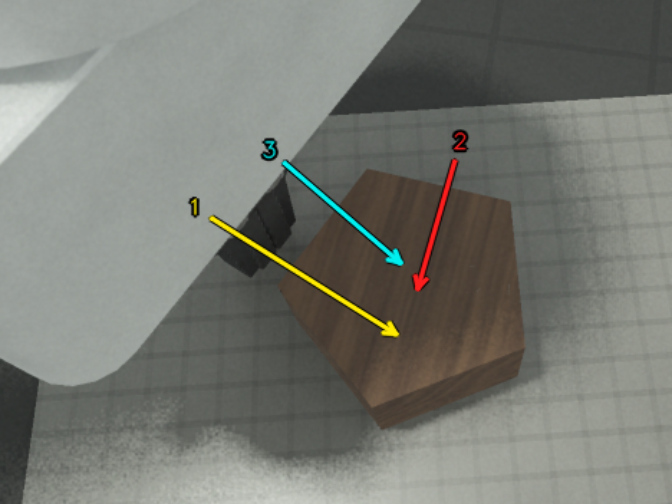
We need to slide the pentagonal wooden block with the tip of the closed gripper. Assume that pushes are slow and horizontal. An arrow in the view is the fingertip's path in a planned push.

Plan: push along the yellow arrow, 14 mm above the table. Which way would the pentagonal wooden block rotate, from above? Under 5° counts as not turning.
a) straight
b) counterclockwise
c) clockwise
b
